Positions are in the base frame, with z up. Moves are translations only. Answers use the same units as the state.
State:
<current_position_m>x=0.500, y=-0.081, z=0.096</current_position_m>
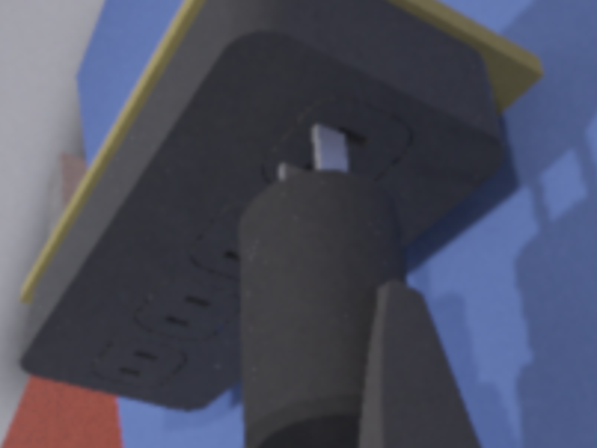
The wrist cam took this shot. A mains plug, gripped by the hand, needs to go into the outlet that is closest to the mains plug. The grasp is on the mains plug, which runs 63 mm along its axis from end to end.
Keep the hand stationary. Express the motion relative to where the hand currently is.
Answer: x=0.000, y=0.000, z=0.000
